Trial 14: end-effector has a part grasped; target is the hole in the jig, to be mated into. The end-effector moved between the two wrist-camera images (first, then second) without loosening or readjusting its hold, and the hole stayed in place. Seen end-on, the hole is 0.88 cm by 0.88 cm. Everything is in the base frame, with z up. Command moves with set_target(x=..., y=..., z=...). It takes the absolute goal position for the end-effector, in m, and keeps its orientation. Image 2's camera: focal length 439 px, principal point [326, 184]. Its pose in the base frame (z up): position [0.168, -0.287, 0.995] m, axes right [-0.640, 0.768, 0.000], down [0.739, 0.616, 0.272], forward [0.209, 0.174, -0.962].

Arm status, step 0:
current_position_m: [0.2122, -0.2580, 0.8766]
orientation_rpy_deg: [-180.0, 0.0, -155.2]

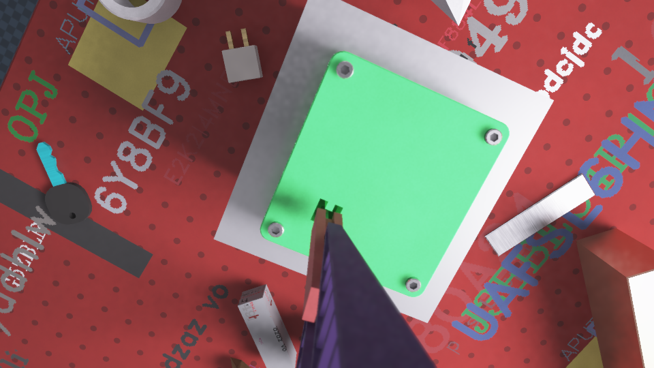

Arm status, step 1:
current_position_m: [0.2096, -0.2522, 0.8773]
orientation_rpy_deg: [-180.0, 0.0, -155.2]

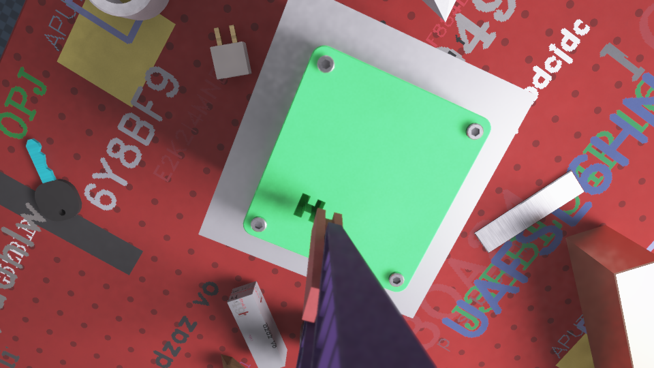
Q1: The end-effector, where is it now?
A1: [0.2096, -0.2522, 0.8773]

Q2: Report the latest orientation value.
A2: [-180.0, 0.0, -155.2]
